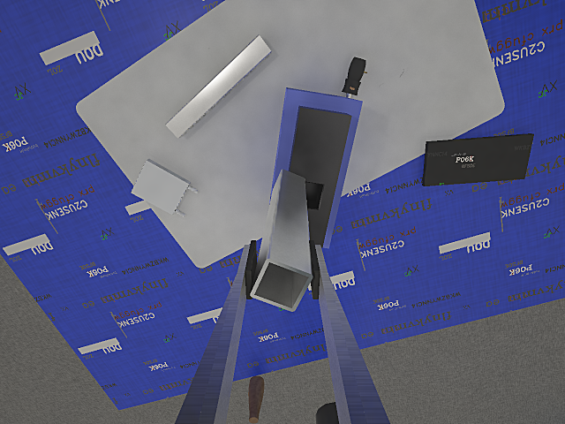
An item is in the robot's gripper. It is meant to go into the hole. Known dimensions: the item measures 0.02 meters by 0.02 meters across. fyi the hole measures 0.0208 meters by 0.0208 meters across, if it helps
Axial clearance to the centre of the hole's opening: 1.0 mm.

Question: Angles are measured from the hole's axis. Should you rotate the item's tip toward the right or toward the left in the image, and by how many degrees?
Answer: Toward the left, 2.4°

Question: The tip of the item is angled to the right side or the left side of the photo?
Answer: It is angled to the right side.

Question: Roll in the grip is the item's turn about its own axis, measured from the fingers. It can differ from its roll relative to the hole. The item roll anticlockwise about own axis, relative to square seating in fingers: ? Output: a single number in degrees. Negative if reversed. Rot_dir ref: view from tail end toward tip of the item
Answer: -22.5

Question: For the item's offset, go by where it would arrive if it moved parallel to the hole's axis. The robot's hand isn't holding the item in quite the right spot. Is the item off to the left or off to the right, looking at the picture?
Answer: It's off to the left.

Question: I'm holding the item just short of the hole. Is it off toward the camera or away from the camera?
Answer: It's off toward the camera.

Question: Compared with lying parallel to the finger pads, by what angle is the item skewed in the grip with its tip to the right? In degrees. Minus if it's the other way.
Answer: 2.3

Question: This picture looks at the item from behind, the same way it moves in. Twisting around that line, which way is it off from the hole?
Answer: Clockwise.

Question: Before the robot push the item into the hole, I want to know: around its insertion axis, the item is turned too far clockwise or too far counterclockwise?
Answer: Too far clockwise

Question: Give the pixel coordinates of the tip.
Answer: (288, 184)

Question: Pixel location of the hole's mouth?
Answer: (308, 195)

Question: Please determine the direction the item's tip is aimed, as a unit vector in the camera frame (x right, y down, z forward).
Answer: [0.04, -0.38, 0.92]

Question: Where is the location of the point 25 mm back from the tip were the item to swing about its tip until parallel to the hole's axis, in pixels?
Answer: (289, 194)

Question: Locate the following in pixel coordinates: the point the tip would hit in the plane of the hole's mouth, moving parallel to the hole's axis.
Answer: (288, 184)

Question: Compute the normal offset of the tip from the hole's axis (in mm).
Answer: 18 mm
